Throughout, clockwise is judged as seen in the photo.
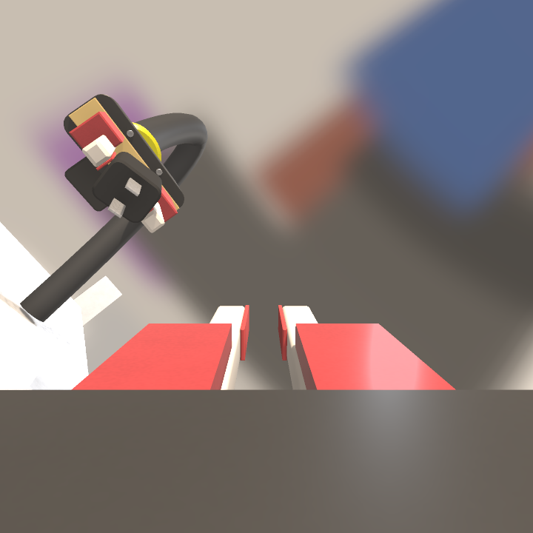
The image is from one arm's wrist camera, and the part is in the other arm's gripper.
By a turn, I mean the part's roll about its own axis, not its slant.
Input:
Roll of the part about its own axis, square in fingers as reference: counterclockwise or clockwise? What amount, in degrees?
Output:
Counterclockwise, 16 degrees
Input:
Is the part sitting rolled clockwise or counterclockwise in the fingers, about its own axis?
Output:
Counterclockwise
